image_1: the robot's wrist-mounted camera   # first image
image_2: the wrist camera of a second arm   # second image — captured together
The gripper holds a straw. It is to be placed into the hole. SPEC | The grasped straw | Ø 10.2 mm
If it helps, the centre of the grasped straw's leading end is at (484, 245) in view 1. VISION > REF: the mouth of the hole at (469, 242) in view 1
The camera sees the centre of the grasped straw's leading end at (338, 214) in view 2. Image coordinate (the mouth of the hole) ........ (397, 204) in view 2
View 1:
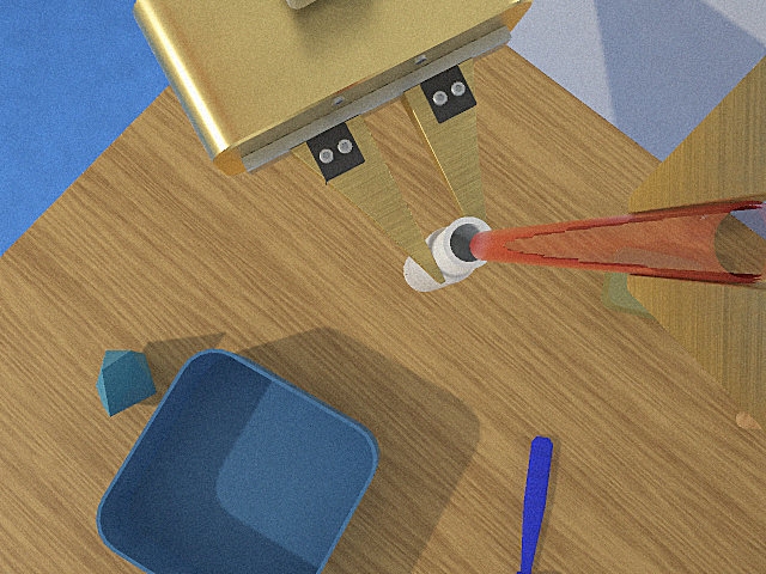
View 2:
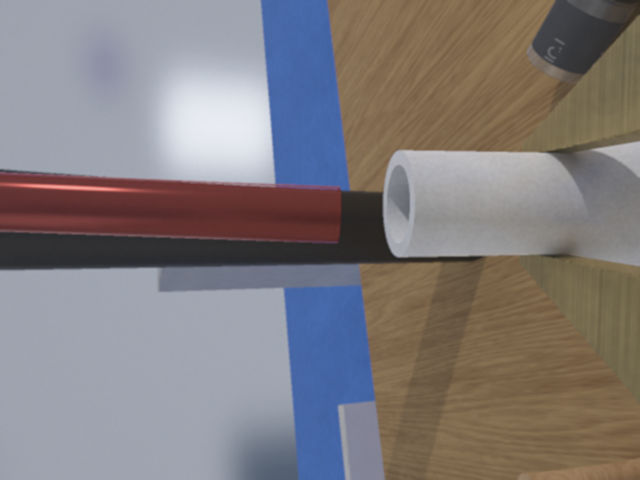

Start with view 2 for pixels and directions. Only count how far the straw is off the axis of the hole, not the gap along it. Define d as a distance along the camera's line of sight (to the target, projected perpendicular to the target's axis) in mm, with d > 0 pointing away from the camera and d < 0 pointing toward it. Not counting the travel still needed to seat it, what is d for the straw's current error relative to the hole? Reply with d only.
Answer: 3.6
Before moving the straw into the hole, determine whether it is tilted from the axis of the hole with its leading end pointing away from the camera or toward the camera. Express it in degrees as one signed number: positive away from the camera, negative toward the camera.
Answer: -6
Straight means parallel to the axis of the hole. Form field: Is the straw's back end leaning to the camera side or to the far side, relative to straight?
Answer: The back end leans 6° to the far side.
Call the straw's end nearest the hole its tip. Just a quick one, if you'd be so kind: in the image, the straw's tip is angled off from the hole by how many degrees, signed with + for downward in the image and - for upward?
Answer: +2°
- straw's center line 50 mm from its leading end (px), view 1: (527, 245)
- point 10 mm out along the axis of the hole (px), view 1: (474, 239)
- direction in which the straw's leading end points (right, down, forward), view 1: [-0.07, -0.06, 1.00]
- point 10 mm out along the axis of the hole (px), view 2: (341, 204)
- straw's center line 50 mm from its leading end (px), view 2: (53, 204)
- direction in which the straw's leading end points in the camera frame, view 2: [1.00, 0.04, 0.06]
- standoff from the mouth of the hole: 10.0 mm
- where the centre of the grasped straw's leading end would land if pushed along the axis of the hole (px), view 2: (391, 214)
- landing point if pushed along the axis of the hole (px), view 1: (478, 249)
